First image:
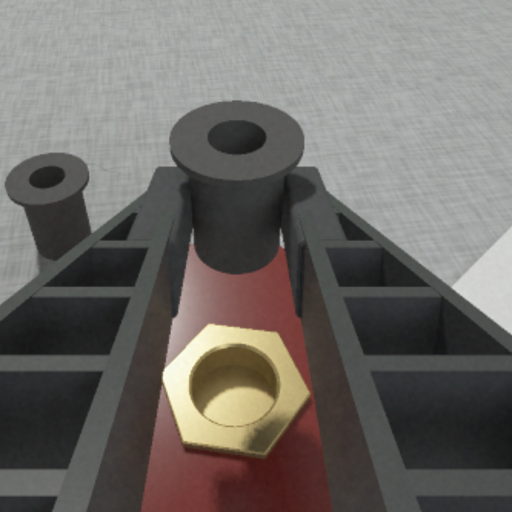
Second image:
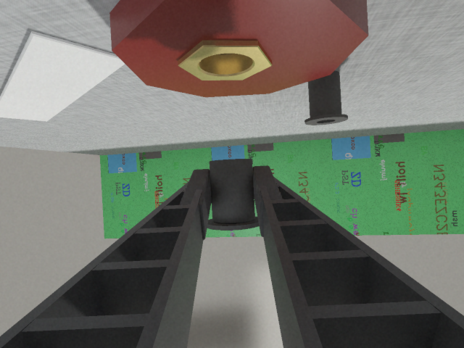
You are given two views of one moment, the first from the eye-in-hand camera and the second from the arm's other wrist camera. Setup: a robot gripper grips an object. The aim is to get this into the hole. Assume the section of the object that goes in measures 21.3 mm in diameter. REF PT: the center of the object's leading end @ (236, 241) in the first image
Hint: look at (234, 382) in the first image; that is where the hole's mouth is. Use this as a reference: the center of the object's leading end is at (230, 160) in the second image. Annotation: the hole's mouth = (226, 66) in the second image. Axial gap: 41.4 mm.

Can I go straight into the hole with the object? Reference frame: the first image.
No. Move the object 13.9 mm toward the camera. Then guide it straight in.
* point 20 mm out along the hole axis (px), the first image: (234, 340)
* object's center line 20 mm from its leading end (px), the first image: (236, 179)
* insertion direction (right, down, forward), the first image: [0.00, 0.77, 0.64]
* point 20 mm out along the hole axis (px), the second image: (228, 110)
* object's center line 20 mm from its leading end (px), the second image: (232, 200)
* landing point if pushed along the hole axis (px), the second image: (226, 77)
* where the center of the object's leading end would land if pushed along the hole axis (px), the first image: (236, 339)
